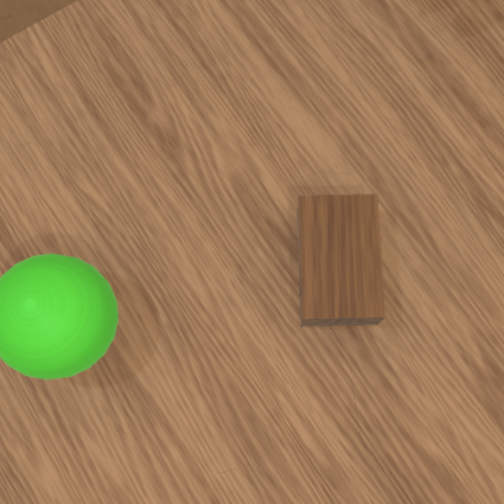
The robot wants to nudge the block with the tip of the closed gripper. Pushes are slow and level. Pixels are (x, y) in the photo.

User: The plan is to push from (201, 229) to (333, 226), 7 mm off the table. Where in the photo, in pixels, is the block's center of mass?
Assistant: (338, 261)

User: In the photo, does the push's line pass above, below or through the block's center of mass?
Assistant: Above it

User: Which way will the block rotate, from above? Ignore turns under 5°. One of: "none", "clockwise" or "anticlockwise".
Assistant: clockwise
